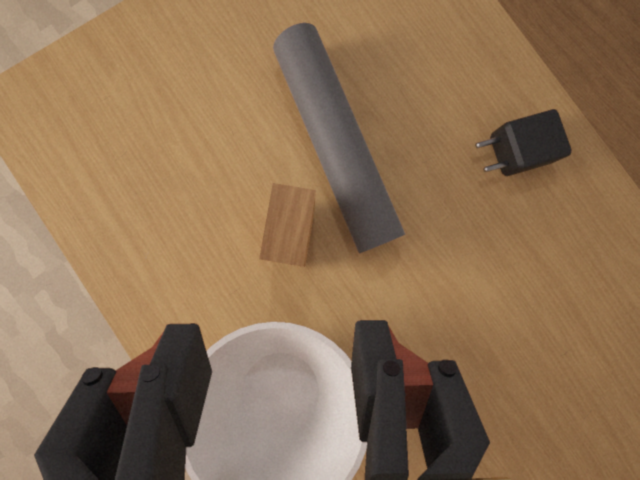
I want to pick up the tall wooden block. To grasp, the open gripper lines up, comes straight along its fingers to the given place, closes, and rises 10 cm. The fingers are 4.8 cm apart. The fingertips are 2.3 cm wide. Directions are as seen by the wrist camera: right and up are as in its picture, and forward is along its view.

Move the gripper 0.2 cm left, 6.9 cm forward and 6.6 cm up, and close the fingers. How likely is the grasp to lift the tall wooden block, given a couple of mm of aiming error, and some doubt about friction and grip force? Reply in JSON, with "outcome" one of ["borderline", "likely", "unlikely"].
{"outcome": "borderline"}
